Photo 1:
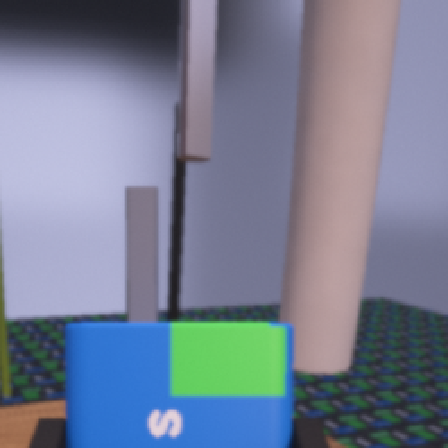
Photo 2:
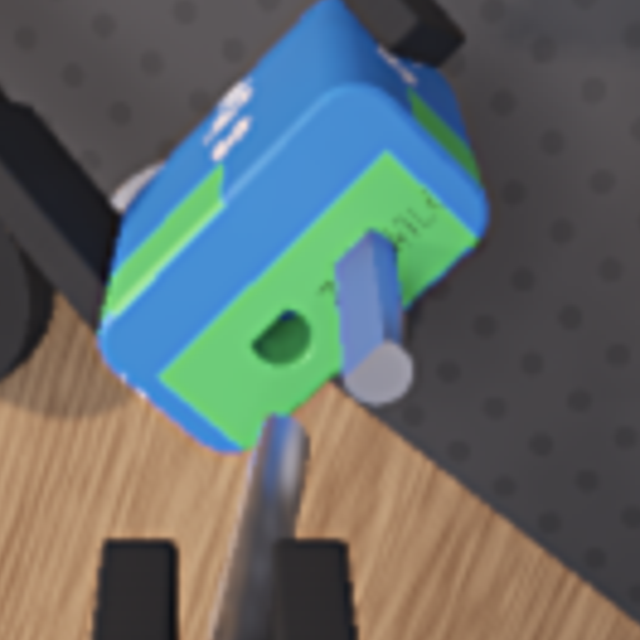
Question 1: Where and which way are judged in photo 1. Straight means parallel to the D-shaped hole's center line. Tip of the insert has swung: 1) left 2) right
1
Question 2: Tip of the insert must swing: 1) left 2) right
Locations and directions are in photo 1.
2
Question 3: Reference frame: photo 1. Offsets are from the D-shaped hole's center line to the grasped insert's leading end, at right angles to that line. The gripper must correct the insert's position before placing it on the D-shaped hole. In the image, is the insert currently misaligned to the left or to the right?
To the left
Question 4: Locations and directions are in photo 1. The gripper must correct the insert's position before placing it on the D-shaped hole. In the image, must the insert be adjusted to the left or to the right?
To the right
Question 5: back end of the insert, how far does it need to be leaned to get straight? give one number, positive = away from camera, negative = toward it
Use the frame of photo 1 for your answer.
+6°
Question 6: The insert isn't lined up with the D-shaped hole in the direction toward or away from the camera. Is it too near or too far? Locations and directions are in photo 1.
Too near
